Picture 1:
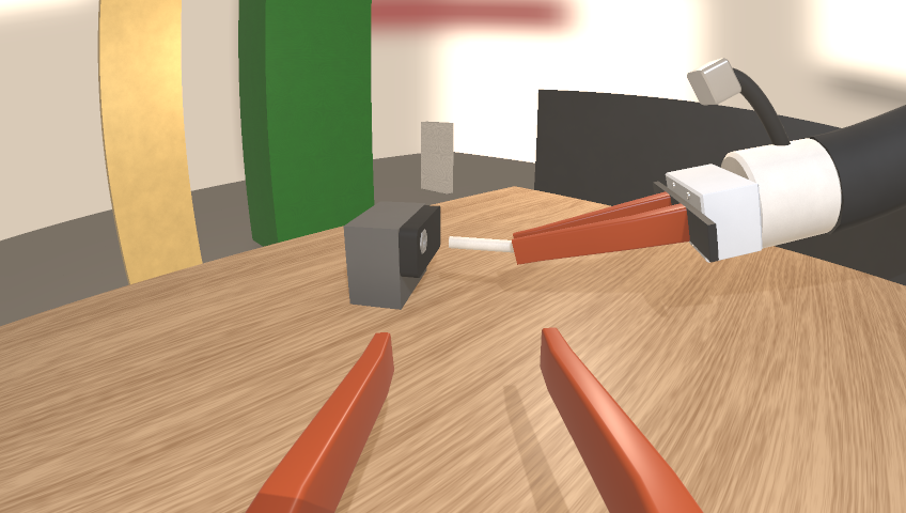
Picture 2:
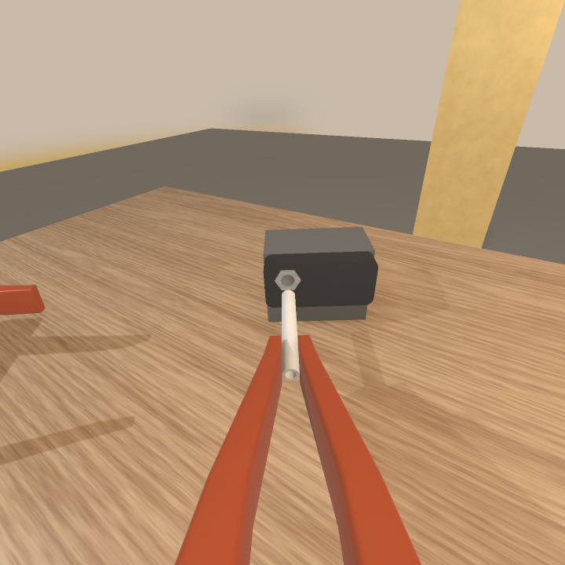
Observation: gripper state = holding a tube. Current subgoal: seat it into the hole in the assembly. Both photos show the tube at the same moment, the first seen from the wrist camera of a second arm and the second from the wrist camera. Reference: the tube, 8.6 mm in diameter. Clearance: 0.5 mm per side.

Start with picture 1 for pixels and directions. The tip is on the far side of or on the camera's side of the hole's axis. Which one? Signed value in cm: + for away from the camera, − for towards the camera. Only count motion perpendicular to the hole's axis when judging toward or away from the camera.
-0.03
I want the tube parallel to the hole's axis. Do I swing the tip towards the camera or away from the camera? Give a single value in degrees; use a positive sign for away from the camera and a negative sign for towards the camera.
0
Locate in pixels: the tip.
[449, 242]
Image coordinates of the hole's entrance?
[424, 241]
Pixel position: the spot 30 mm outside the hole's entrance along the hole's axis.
[464, 244]
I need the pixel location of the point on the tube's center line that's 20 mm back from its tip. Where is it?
[476, 244]
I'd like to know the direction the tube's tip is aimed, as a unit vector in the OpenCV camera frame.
[-0.98, -0.07, 0.17]
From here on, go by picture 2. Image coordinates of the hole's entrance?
[287, 280]
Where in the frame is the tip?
[288, 295]
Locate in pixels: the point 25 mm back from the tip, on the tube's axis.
[289, 320]
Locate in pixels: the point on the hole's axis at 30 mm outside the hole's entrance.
[288, 307]
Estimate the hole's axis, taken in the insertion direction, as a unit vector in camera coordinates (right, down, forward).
[0.00, -0.54, 0.84]
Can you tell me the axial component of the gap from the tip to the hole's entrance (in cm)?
1.89
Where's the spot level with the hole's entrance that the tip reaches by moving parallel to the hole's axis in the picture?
[287, 279]
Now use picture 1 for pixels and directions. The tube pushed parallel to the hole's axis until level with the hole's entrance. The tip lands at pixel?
[424, 240]
